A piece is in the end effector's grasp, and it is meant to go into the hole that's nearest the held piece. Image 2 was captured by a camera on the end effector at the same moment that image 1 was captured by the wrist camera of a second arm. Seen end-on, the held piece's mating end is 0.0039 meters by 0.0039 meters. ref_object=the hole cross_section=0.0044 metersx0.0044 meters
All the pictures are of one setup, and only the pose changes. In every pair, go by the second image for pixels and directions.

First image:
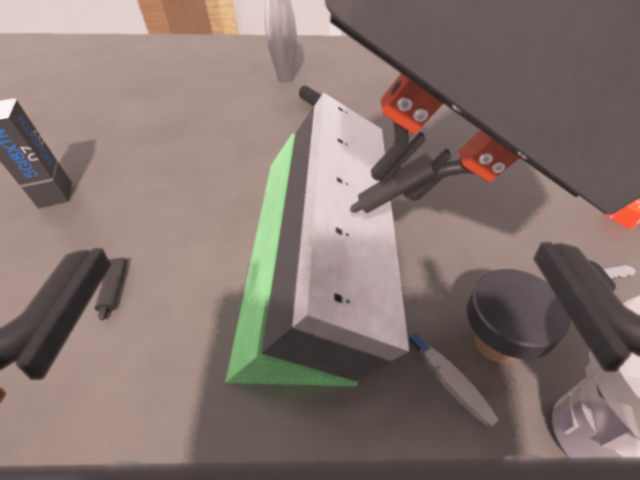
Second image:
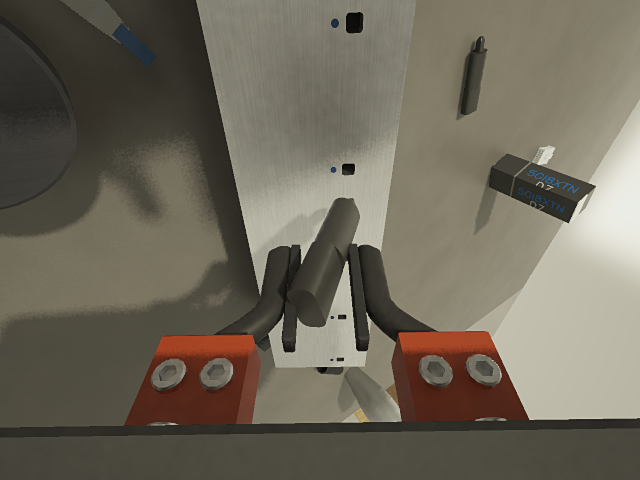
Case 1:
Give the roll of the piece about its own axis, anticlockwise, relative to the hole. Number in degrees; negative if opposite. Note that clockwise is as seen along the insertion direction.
17
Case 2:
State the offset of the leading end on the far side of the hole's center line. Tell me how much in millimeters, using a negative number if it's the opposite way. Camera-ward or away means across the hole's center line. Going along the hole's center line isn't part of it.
5.5
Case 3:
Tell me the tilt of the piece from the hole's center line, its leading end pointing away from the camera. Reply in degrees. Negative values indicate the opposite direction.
3
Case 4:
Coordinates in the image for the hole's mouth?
[348, 169]
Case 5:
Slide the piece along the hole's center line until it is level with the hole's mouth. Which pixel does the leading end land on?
[348, 183]
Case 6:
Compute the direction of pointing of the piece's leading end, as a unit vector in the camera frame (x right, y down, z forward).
[0.27, -0.61, 0.74]

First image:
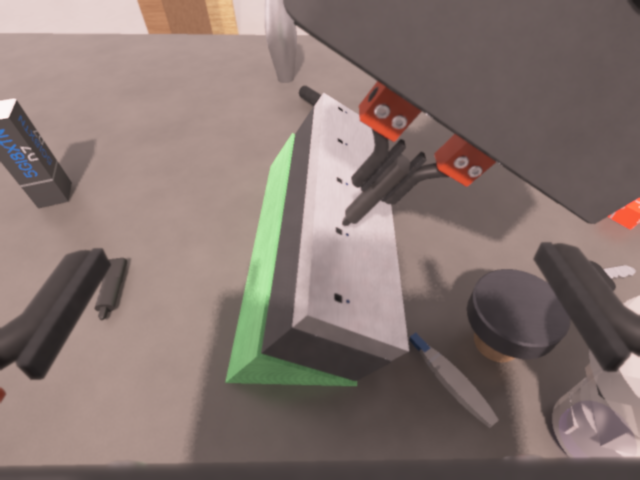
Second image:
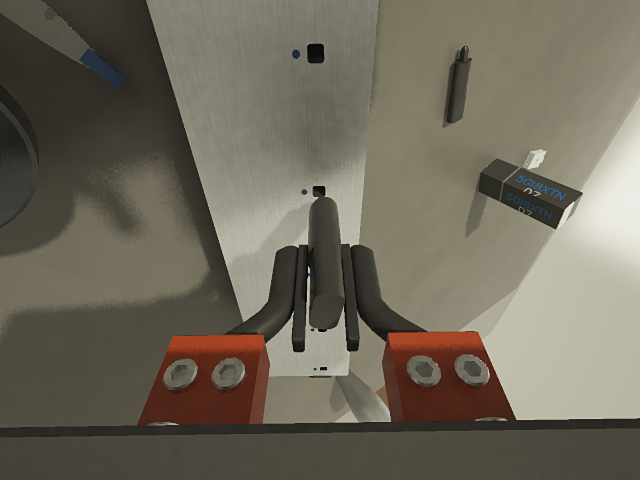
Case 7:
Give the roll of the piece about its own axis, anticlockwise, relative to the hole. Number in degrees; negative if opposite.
-11
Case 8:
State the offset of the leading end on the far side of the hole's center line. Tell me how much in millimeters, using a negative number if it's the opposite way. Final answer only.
-0.6
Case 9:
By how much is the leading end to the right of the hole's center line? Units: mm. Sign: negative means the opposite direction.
1.3
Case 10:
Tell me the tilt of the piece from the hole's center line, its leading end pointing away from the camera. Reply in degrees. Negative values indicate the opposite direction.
1
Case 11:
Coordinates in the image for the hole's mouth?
[319, 191]
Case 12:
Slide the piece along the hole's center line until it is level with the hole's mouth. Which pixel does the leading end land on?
[322, 190]
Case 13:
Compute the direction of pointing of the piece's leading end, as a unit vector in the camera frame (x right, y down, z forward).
[-0.02, -0.64, 0.77]

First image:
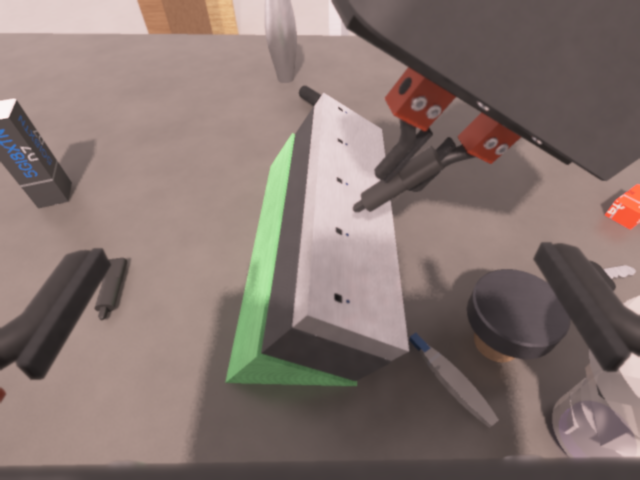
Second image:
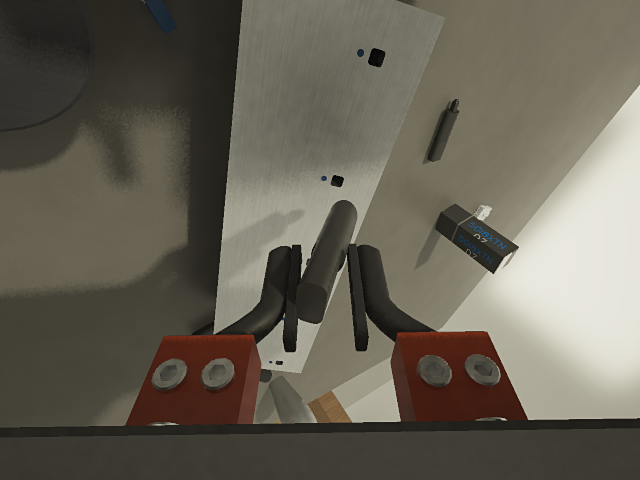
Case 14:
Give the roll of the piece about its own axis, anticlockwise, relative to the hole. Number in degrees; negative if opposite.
8
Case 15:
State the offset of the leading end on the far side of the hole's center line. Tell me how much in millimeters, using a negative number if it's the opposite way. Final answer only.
0.8
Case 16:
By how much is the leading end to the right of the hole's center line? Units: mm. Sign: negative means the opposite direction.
2.4
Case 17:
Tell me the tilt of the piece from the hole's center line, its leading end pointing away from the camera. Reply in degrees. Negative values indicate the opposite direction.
5
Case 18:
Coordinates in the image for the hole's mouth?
[337, 181]
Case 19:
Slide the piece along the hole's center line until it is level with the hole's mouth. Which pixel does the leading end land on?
[343, 182]
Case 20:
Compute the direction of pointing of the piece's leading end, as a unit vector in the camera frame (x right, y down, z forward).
[0.23, -0.56, 0.80]
